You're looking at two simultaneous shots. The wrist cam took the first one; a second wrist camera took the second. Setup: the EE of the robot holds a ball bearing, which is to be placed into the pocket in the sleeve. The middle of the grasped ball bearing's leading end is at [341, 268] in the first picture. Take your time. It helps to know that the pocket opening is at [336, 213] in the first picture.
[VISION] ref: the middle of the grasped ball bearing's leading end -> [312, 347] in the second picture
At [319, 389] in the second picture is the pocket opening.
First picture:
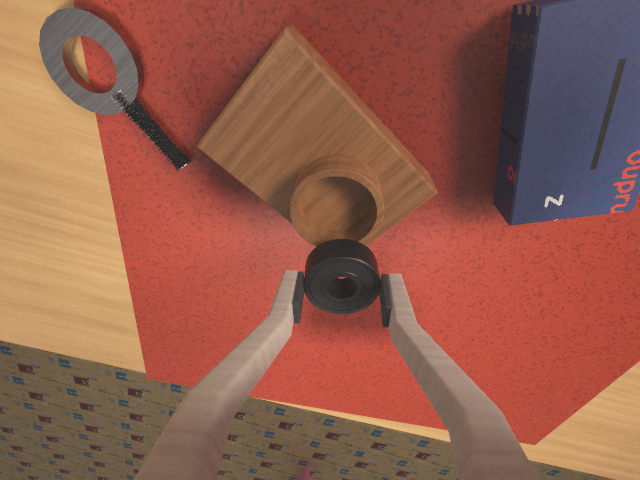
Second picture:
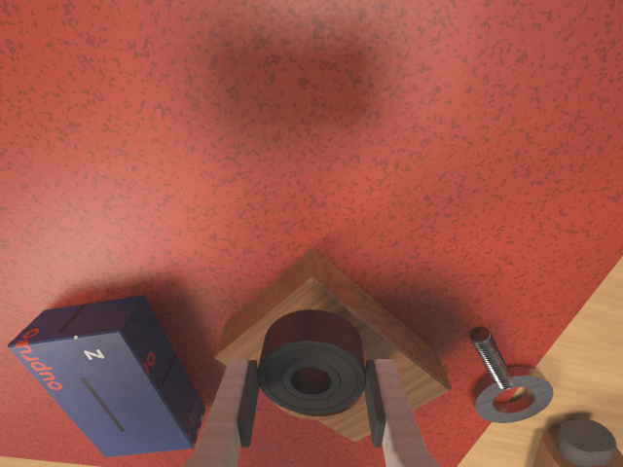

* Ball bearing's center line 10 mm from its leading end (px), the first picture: [342, 286]
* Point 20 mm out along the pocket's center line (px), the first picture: [334, 248]
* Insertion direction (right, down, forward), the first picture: [0.07, -0.57, 0.82]
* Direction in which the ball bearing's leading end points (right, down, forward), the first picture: [0.02, -0.57, 0.82]
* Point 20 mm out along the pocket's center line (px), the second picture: [321, 458]
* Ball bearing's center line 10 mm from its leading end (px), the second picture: [311, 378]
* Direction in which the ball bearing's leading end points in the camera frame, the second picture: [0.05, -0.48, 0.88]
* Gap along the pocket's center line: 2.8 mm
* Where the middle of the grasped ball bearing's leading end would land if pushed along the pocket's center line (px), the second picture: [312, 339]
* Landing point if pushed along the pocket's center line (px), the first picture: [341, 263]
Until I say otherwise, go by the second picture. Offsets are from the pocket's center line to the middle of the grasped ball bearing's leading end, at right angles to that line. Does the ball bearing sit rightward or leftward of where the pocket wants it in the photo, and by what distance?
Leftward, 1.7 mm
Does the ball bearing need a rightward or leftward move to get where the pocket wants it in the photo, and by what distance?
Rightward, 1.7 mm
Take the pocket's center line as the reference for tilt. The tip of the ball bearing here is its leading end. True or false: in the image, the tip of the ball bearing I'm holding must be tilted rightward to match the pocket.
False
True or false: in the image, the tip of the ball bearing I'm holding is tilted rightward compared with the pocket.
True
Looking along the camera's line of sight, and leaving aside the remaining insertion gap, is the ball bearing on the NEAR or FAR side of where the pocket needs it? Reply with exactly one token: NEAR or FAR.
NEAR
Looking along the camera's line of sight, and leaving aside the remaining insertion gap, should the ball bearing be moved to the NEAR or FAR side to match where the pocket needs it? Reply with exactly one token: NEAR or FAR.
FAR
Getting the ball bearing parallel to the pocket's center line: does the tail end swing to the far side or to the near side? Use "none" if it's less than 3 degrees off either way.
none
